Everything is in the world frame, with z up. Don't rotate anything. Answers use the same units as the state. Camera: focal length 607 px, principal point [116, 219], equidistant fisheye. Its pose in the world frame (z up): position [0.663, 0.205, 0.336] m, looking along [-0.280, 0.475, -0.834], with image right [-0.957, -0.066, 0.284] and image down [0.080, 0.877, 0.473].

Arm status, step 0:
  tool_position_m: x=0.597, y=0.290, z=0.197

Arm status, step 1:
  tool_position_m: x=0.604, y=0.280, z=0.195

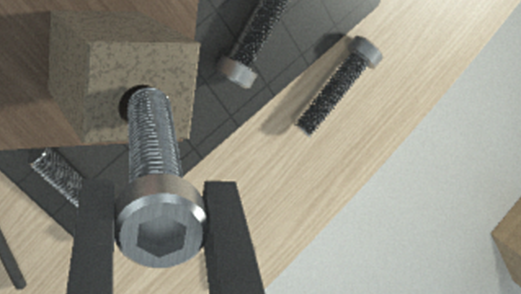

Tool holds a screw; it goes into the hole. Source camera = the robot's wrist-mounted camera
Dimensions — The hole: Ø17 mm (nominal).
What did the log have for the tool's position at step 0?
x=0.597, y=0.290, z=0.197
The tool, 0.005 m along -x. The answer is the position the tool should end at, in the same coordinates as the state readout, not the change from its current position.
x=0.599, y=0.280, z=0.195
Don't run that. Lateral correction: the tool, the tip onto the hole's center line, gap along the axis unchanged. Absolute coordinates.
x=0.606, y=0.281, z=0.195
